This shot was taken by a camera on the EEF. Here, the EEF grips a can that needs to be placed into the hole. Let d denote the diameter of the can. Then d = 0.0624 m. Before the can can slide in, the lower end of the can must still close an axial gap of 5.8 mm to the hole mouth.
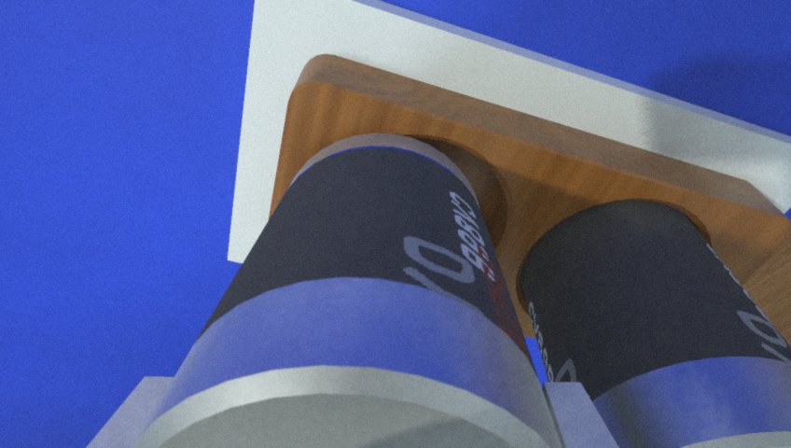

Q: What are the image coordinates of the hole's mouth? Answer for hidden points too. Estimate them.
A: [412, 226]

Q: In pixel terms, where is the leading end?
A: [381, 227]

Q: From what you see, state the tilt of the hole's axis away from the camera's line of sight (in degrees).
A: 38°

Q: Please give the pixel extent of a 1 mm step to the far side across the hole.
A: 2.4

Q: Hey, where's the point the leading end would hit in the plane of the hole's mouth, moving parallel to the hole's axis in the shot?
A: [382, 216]

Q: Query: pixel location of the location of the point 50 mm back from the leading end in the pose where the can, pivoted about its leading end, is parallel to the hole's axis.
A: [374, 358]

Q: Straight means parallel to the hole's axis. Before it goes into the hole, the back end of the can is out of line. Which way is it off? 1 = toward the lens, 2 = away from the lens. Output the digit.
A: 1

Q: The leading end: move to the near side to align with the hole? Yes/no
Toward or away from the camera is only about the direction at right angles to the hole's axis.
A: No

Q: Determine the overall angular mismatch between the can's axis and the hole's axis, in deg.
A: 11°
